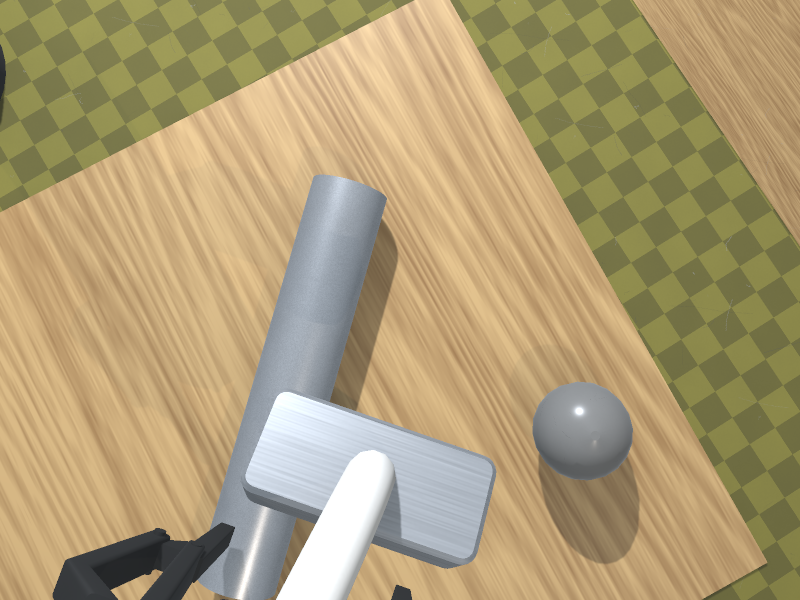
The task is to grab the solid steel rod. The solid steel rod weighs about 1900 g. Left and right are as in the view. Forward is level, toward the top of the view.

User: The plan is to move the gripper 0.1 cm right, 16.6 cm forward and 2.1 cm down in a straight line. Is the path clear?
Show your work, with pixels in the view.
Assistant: Path of the gripper's tip: [311, 565] to [323, 212]
Height above the table: 4.9 cm to 2.8 cm
Nothing is in the way.
Answer: Yes.
